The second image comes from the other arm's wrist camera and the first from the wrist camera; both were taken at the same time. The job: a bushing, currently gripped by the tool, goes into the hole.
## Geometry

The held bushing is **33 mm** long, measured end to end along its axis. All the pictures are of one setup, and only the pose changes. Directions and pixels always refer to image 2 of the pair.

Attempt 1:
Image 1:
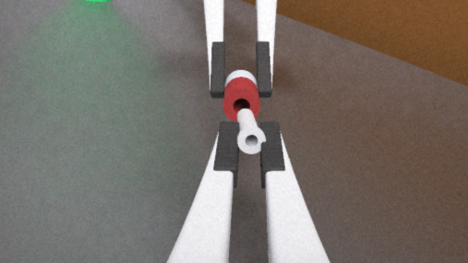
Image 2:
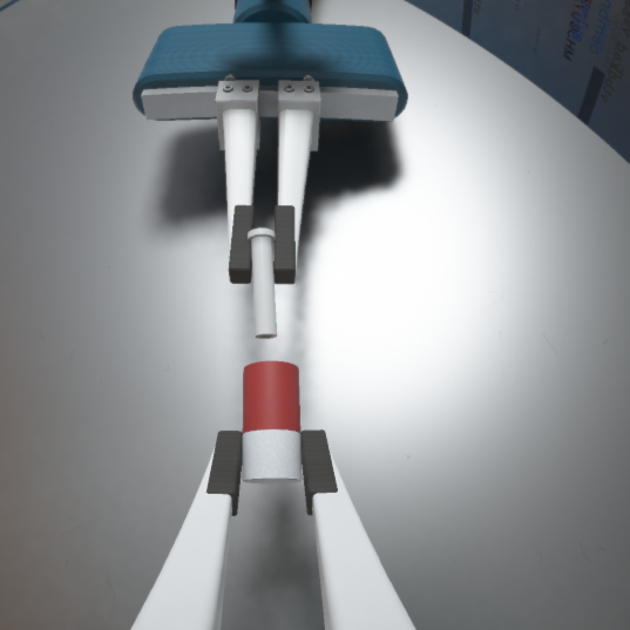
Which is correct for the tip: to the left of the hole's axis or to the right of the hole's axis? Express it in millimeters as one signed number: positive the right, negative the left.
-1.3

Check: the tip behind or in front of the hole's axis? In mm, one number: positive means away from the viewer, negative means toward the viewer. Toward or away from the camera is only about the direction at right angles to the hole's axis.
0.6

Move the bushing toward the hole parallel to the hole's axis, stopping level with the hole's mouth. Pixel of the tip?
(266, 370)

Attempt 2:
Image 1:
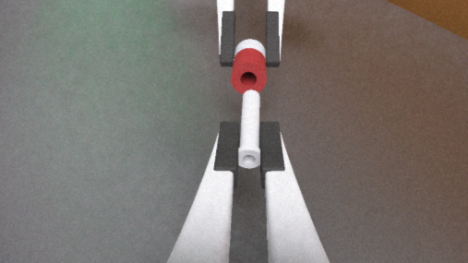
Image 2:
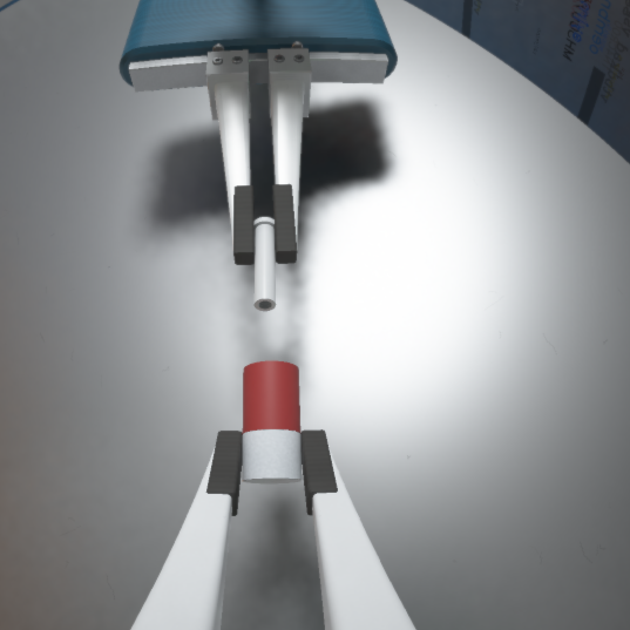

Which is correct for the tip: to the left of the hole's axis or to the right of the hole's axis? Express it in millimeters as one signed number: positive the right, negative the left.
-1.6

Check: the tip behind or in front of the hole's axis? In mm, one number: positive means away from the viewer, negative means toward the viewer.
-1.5

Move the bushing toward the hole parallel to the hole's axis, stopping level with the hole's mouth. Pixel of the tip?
(265, 368)

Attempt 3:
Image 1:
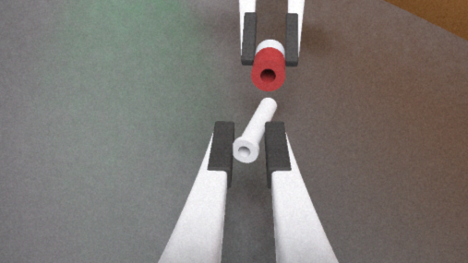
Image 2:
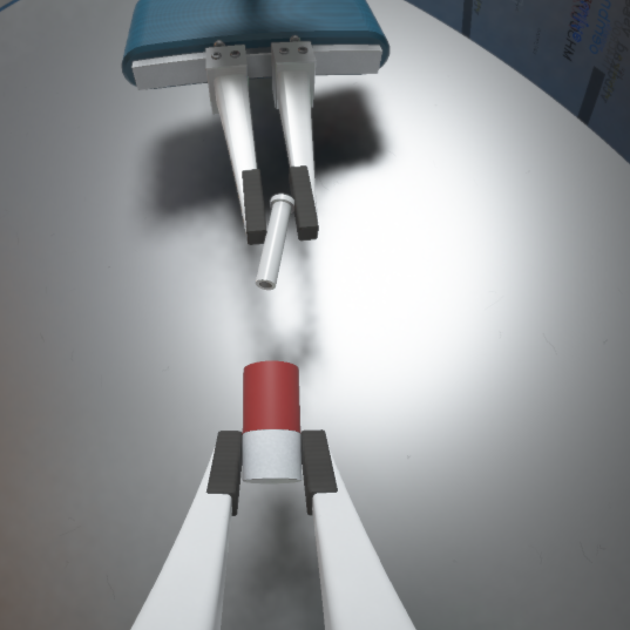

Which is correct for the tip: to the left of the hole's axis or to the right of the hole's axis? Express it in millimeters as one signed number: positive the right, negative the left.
-1.4

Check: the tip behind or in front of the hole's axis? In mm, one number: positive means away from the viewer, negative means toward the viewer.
0.9

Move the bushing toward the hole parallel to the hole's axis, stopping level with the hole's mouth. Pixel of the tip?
(266, 371)

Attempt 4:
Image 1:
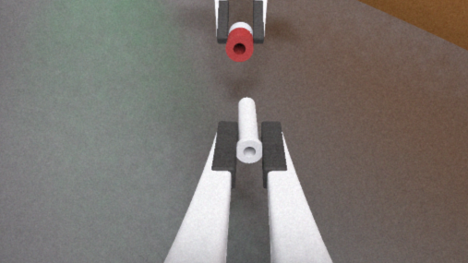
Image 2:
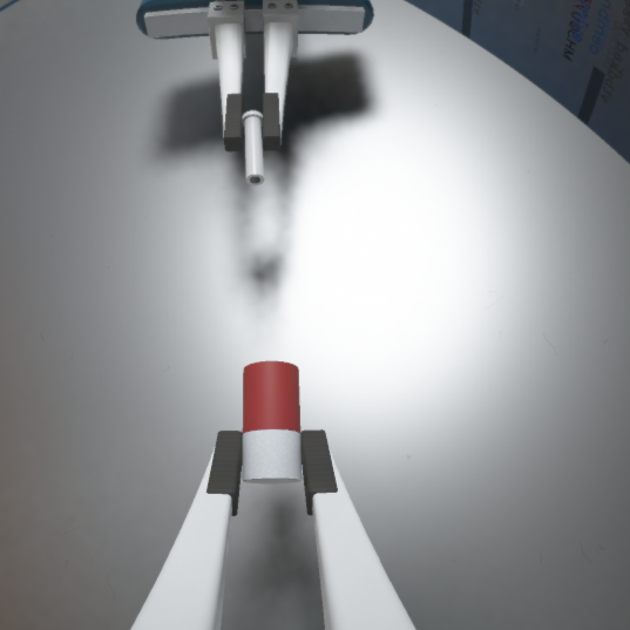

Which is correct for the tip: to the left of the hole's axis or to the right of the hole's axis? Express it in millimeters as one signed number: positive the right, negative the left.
-4.7

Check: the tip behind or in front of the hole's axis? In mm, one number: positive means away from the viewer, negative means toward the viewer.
0.2

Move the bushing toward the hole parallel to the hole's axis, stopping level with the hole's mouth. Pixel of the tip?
(254, 370)

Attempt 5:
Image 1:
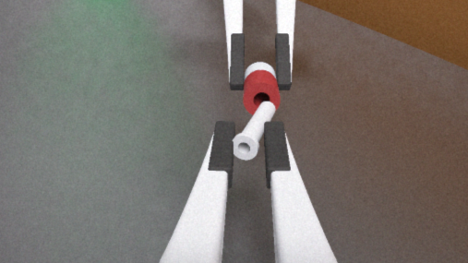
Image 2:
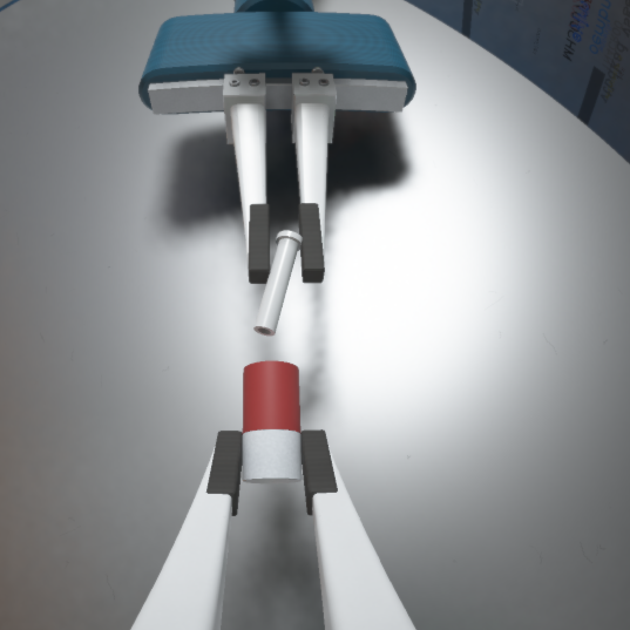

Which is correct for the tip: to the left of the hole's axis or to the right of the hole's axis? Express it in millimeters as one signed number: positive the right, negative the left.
-1.8

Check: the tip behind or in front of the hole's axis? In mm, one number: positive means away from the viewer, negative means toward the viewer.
-0.8

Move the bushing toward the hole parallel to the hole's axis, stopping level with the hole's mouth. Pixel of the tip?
(264, 369)

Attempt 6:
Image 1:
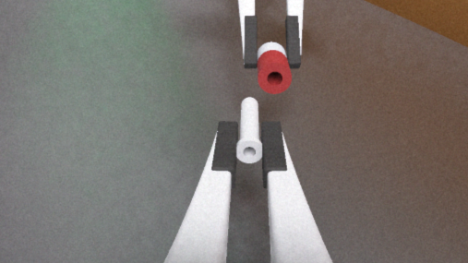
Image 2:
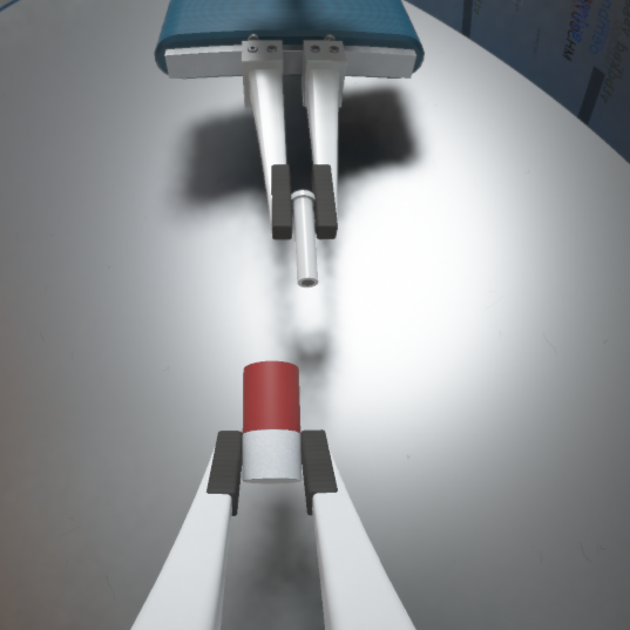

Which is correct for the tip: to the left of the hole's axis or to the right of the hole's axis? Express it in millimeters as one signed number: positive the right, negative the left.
11.5

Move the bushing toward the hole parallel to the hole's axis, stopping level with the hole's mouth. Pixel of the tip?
(312, 368)
